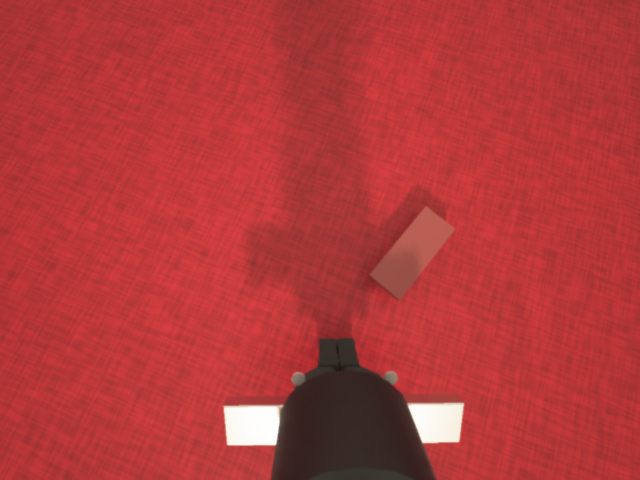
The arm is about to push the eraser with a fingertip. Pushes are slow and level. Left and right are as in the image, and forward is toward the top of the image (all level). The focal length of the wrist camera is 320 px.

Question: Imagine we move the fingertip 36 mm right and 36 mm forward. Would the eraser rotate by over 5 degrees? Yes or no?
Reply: Yes
